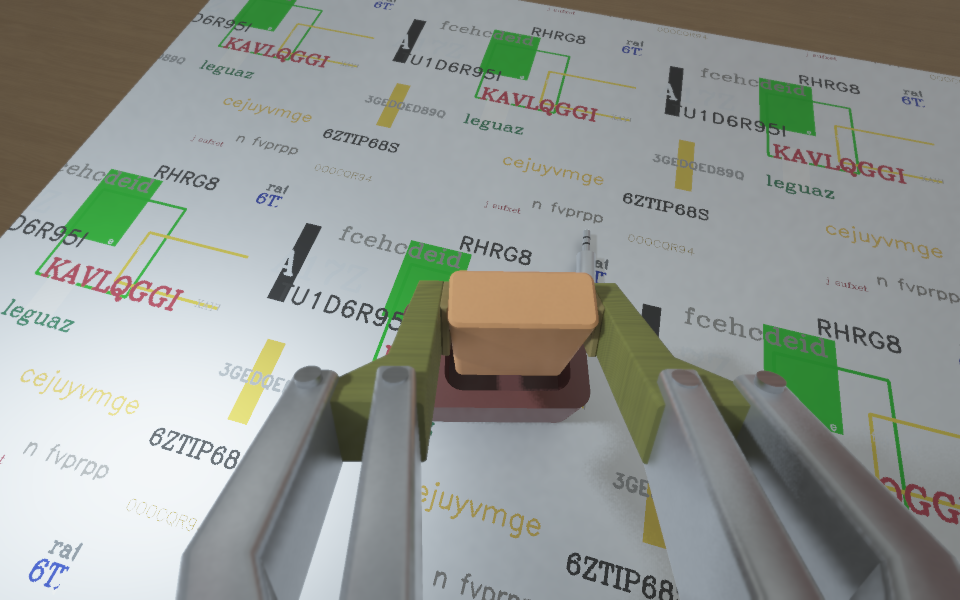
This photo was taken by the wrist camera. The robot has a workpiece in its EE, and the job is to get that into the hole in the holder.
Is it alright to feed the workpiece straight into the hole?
Yes. It's lined up and straight, so slide it straight in.
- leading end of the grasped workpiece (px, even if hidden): (508, 353)
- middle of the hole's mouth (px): (507, 357)
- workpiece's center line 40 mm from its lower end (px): (520, 307)
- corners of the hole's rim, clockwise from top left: (446, 326), (566, 327), (572, 391), (443, 390)
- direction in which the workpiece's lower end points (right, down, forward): [-0.02, 0.41, 0.91]
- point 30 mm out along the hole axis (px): (514, 328)
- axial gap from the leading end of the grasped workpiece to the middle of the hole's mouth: 4 mm
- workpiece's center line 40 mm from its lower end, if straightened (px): (519, 308)
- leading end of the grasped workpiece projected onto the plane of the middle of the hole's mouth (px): (507, 357)
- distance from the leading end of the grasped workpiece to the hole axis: 0 mm
